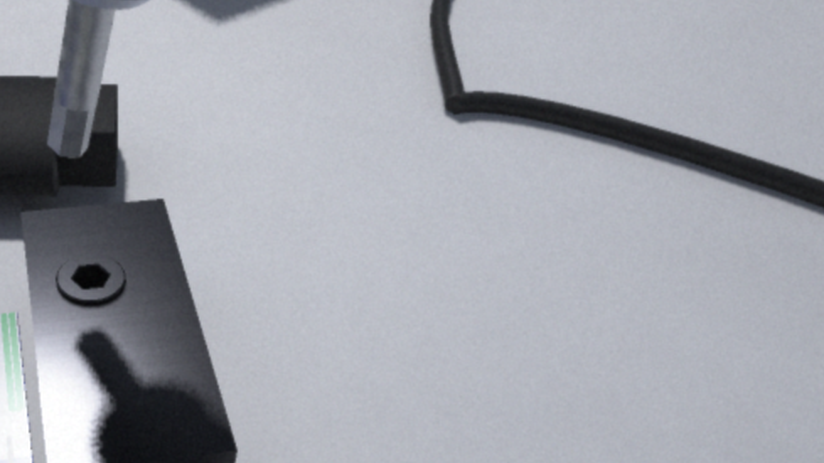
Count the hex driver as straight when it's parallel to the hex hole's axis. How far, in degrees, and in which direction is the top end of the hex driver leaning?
12° to the right
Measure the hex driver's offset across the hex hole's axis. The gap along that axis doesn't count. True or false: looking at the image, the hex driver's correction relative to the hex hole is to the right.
True
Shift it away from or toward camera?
Toward
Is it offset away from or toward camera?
Away
